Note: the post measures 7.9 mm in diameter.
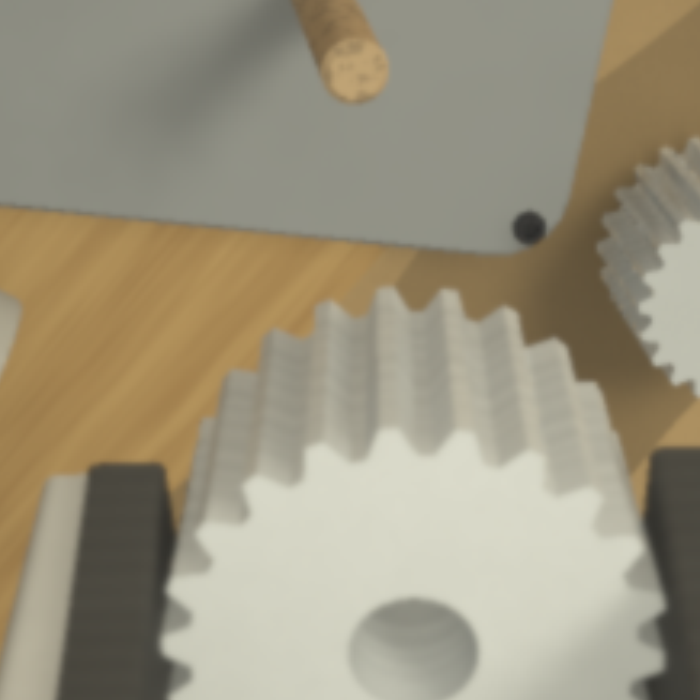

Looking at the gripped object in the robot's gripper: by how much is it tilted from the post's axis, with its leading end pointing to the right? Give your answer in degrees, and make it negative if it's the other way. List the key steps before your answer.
Leading end at [406, 486]
20 mm back along its center line: [412, 630]
If it were straight, that would be at [453, 635]
The difference has a component of 36.5 px to the left
At about 15.07 px/mm, that's 36.5 / 15.07 = 2.4 mm
Its tail end leans asin(2.4 / 20) = 7° that way, so its leading end points to the right
Answer: 7
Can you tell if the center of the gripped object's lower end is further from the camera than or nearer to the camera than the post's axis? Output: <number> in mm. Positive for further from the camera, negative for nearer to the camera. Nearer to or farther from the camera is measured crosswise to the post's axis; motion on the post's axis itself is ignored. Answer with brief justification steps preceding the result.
Leading end at [406, 486], post at [356, 73]
Gap along the axis ≈ 79.4 mm
Pushed straight on, it lands at [300, 147]
Its miss has a component of 48.5 px further from the camera
Scale that way ≈ 8.32 px/mm
Offset = 48.5 / 8.32 = 5.8 mm
Answer: 5.8
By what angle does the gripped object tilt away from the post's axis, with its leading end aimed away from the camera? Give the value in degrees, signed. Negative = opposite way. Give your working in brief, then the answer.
Leading end at [406, 486]
20 mm back along its center line: [412, 630]
If it were straight, that would be at [453, 635]
The difference has a component of 17.0 px nearer to the camera
At about 12.34 px/mm, that's 17.0 / 12.34 = 1.4 mm
Its tail end leans asin(1.4 / 20) = 4° that way, so its leading end points further from the camera
Answer: 4
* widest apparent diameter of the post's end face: 54 px
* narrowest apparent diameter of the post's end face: 51 px
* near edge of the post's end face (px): [347, 49]
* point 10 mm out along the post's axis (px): [368, 100]
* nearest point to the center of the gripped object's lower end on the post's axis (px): [495, 381]
